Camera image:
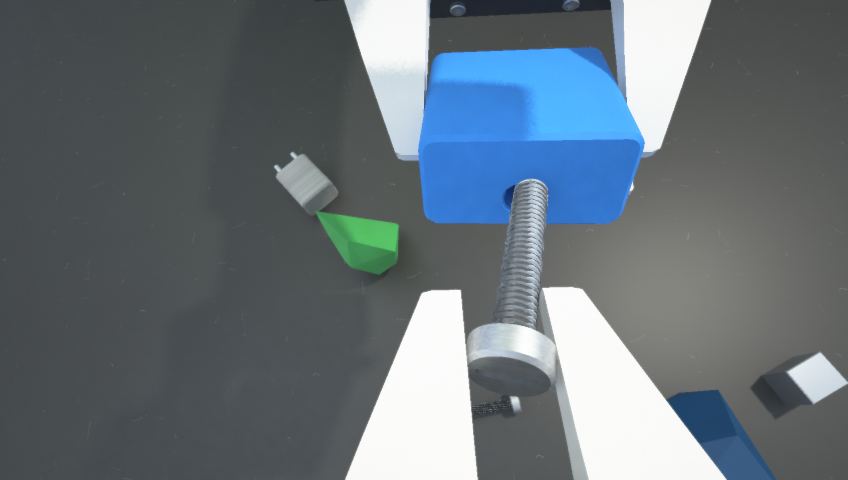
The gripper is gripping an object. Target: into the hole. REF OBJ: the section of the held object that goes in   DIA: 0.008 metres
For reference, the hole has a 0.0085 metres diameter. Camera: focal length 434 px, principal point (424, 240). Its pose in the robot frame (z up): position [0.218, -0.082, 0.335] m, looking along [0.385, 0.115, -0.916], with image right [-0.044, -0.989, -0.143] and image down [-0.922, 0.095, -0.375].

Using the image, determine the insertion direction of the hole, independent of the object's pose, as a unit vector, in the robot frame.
[0.92, -0.07, -0.38]
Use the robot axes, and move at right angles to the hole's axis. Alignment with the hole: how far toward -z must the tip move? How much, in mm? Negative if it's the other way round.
3.0
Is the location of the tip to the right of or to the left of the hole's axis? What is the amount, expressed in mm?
right, 2.3 mm
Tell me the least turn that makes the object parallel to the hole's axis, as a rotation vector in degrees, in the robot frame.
[4, 1, 9]
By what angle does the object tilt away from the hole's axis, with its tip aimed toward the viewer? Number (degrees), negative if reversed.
0.1
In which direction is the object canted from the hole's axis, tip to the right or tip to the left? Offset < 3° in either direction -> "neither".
right
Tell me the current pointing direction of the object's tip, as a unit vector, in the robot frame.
[0.91, -0.23, -0.35]
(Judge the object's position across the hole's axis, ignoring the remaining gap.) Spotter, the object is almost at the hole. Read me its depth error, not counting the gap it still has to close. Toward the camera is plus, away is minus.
+2.9 mm
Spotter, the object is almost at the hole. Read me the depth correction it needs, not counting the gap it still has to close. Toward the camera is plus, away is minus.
-2.9 mm
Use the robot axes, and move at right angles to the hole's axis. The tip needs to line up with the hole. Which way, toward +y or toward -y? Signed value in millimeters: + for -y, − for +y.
-2.0
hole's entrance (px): (522, 199)
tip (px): (531, 190)
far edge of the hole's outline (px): (523, 212)
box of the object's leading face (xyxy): [514, 177, 548, 203]
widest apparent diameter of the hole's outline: 36 px
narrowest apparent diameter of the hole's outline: 27 px
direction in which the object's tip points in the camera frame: [0.24, -0.72, 0.65]
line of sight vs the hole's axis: 40.5°
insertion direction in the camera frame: [0.08, -0.71, 0.70]
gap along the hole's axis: 0.9 mm
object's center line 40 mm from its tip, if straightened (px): (552, 341)
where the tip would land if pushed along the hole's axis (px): (530, 188)
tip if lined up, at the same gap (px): (522, 201)
